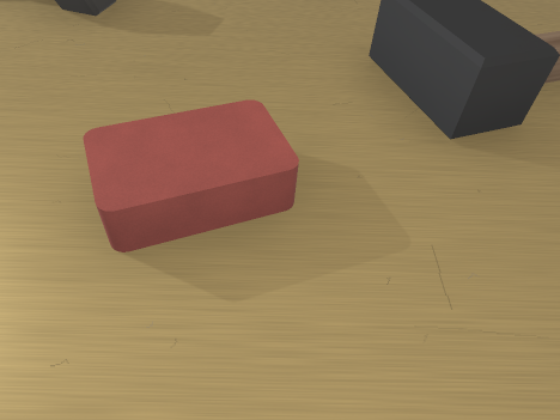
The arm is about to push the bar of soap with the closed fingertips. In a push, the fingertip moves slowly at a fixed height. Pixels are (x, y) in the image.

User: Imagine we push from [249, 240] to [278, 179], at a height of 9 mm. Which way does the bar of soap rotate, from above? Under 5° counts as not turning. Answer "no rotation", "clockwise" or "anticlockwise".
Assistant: anticlockwise
